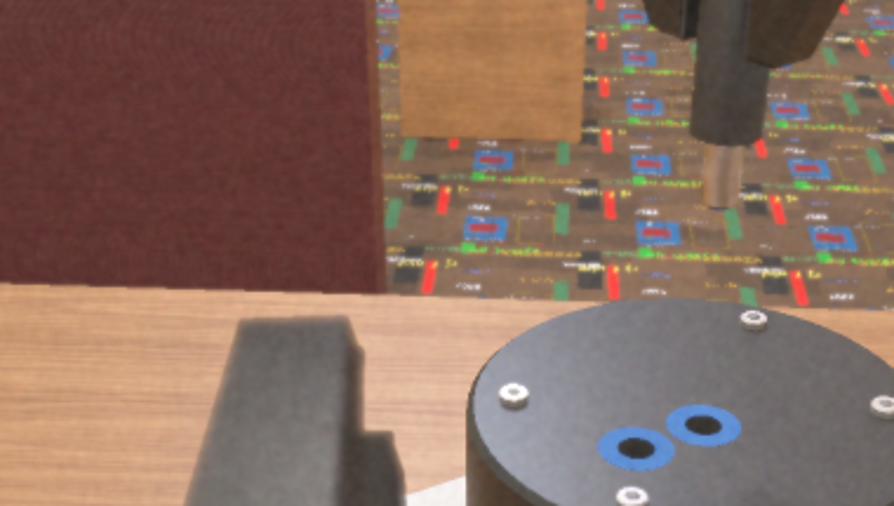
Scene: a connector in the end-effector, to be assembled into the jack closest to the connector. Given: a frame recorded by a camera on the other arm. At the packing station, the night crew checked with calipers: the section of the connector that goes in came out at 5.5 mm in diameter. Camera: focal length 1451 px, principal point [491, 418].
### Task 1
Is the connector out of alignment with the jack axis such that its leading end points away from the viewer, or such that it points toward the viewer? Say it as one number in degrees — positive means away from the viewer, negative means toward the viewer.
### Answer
0
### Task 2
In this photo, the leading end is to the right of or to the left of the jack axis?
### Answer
Left
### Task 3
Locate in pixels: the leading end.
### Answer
[719, 204]
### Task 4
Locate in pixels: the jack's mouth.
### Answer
[703, 425]
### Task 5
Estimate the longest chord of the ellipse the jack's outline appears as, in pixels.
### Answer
37 px
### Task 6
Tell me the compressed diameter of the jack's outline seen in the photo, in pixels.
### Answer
20 px
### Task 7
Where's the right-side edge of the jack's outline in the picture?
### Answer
[722, 427]
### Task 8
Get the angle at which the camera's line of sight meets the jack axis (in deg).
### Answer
57°
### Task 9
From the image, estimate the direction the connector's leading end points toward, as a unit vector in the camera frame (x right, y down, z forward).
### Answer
[-0.01, 0.84, 0.54]
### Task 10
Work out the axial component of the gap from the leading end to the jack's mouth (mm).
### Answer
37.7 mm
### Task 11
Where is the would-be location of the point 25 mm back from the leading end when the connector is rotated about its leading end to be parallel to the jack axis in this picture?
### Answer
[736, 34]
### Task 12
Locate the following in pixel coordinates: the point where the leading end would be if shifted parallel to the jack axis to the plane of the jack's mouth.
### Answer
[696, 424]
